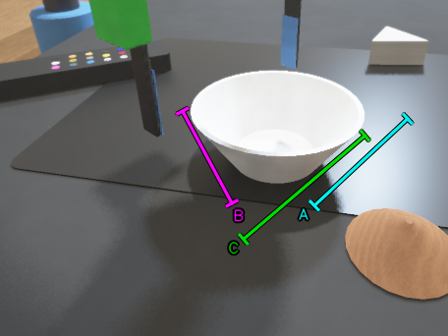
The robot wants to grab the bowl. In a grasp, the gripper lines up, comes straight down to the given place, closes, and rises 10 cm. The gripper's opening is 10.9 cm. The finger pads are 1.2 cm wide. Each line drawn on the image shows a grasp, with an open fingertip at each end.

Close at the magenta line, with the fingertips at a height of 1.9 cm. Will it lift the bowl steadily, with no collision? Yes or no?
No
